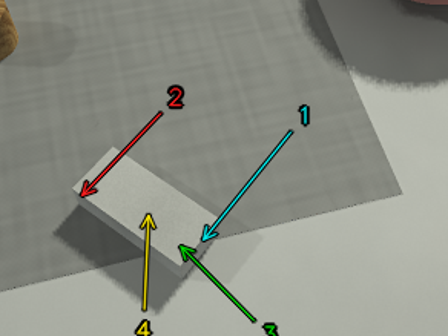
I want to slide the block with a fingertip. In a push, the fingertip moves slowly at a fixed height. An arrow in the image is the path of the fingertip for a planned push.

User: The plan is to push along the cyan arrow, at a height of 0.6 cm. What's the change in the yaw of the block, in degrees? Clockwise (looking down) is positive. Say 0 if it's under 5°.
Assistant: 21
